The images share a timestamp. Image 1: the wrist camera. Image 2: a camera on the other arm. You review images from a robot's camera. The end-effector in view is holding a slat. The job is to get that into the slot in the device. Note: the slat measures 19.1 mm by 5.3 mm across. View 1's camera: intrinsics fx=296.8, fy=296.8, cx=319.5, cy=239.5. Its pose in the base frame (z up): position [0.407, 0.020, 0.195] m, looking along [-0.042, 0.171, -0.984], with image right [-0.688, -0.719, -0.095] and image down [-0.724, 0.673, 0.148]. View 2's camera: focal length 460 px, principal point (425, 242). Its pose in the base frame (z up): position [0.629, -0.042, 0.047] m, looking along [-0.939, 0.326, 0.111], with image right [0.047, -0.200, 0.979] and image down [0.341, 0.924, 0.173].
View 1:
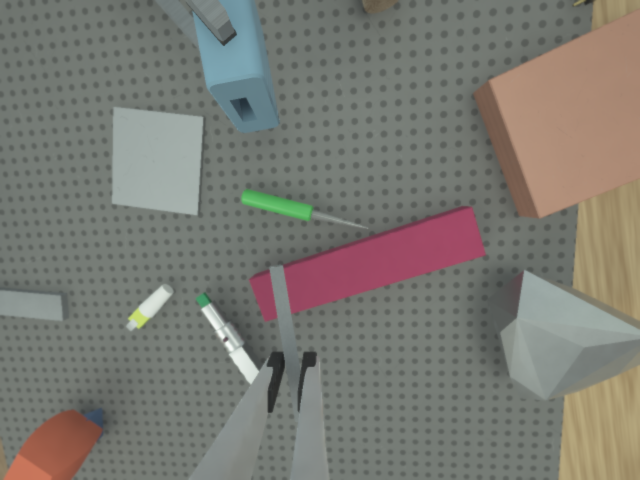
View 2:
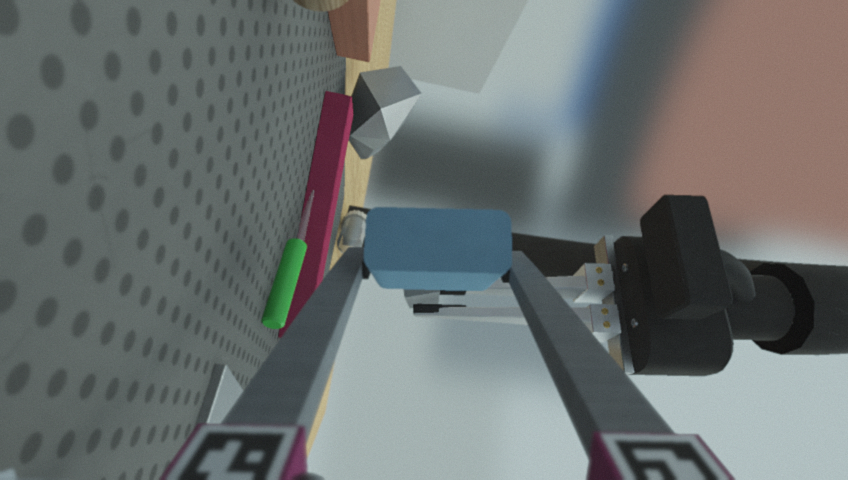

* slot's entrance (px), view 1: (244, 110)
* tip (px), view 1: (275, 265)
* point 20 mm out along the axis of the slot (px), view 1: (253, 159)
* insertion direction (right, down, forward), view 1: [-0.19, -0.98, 0.01]
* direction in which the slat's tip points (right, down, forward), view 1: [-0.17, -0.98, 0.04]
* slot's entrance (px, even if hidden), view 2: (434, 270)
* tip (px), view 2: (421, 289)
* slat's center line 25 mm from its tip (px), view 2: (422, 295)
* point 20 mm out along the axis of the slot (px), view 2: (432, 277)
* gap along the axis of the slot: 64.2 mm
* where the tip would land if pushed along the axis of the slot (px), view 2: (422, 270)
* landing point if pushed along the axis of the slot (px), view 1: (247, 115)

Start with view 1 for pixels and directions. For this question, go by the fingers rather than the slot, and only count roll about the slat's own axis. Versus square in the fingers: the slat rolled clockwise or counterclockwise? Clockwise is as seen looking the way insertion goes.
clockwise

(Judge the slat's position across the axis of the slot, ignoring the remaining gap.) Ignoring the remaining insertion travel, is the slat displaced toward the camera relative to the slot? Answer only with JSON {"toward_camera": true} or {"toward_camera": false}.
{"toward_camera": false}

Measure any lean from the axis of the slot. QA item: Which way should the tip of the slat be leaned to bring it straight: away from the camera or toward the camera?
The tip should be leaned 2° toward the camera.

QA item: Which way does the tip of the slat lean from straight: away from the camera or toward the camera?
The tip leans 2° away from the camera.

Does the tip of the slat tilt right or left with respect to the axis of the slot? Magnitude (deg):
right, 1 degree

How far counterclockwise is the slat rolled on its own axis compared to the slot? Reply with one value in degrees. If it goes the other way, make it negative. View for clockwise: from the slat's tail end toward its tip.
-10

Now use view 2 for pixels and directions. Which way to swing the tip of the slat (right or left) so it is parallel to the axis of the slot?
right
